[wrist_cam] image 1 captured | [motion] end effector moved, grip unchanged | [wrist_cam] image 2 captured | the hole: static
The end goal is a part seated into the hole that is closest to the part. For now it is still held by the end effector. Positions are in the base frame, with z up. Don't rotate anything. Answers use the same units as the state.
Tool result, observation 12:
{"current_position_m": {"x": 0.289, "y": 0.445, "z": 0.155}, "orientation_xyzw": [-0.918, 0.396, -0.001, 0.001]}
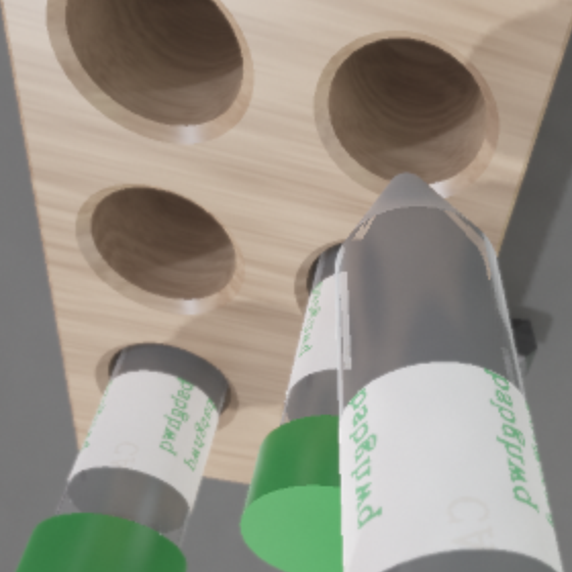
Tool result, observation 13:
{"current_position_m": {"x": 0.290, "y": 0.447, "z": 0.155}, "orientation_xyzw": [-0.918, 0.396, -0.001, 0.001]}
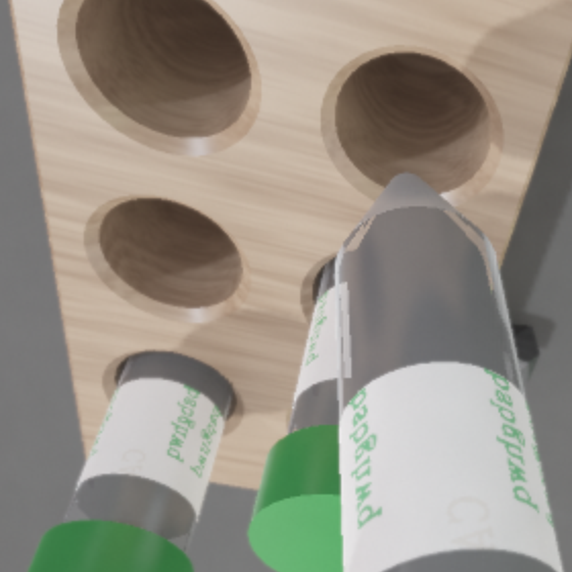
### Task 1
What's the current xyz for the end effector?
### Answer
{"x": 0.290, "y": 0.447, "z": 0.155}
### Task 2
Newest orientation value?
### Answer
[-0.918, 0.396, -0.001, 0.001]
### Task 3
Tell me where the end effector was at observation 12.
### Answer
{"x": 0.289, "y": 0.445, "z": 0.155}
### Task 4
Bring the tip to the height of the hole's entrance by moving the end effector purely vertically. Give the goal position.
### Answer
{"x": 0.290, "y": 0.447, "z": 0.142}
